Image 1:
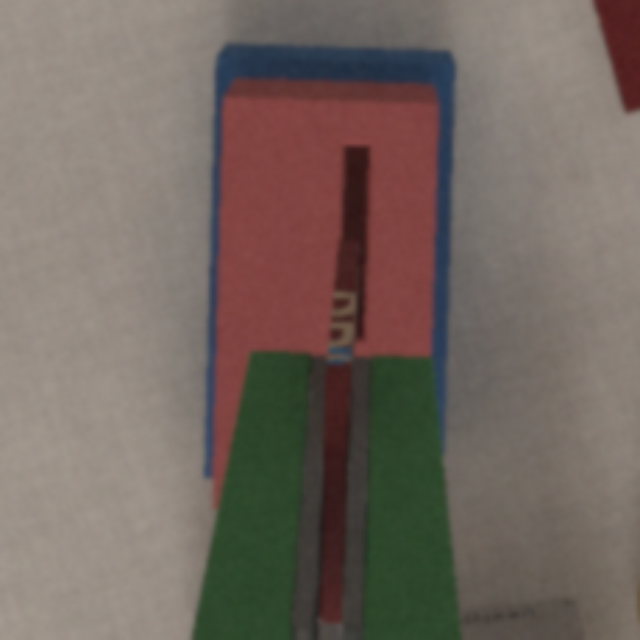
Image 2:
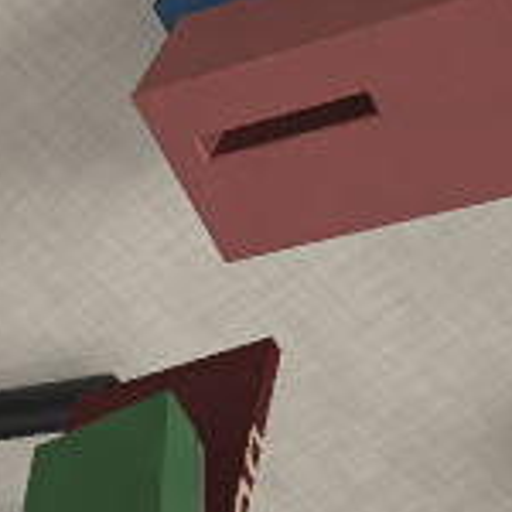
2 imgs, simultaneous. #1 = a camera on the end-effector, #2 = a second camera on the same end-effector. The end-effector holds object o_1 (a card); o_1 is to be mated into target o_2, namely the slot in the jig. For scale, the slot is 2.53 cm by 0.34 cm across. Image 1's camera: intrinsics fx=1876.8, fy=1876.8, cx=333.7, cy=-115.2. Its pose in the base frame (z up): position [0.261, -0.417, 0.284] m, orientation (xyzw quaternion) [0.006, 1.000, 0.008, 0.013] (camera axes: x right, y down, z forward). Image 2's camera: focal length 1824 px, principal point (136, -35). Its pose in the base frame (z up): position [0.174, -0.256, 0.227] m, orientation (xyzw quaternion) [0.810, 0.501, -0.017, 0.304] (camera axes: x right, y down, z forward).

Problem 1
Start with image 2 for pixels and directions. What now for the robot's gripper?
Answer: Tilt the card's rear end 6 degrees left and 6 degrees to the far side, pivoting on its leading end. Move the card 1.1 mm left and 0.9 mm to the far side. Then guide it straight in.
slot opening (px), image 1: (354, 241)
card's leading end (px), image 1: (345, 349)
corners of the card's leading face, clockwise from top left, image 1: (338, 239), (358, 240), (352, 456), (332, 455)
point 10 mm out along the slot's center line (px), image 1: (353, 258)
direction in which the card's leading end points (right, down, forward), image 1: [0.03, -0.17, 0.99]
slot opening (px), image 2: (284, 127)
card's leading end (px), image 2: (177, 373)
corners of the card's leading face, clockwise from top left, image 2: (76, 395), (272, 334), (281, 350), (85, 409)
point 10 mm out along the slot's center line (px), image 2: (263, 172)
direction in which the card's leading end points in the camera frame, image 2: [0.20, -0.43, 0.88]
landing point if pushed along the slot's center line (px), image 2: (294, 126)
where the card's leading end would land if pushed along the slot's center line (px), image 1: (352, 252)
